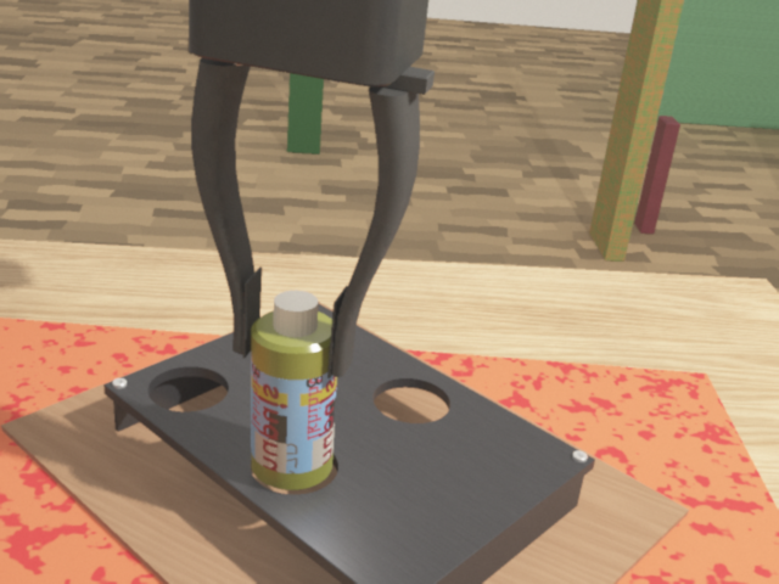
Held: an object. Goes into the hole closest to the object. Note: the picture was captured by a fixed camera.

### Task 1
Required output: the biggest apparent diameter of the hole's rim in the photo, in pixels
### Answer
88

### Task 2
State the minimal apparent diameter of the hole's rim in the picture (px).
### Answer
56

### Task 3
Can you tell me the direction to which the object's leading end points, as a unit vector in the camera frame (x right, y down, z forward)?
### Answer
[-0.07, 0.88, 0.47]

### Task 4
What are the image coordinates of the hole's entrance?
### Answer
[294, 465]

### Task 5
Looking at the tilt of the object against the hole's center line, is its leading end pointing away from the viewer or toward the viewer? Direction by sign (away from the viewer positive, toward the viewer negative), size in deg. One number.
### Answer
0

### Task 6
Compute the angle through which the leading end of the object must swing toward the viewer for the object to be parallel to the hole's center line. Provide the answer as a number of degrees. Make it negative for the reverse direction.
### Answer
0

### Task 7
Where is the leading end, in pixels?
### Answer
[291, 466]

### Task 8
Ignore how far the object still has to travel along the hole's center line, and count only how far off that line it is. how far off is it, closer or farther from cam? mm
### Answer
closer, 3 mm

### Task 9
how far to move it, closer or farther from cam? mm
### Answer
farther, 3 mm

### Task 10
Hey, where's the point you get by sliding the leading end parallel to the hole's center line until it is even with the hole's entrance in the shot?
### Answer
[291, 469]

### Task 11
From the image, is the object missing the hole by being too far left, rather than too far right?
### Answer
Yes

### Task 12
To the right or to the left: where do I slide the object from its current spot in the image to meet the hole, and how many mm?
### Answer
To the right, 1 mm

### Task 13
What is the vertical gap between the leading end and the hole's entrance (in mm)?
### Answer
1

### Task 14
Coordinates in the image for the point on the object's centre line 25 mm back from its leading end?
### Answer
[293, 421]
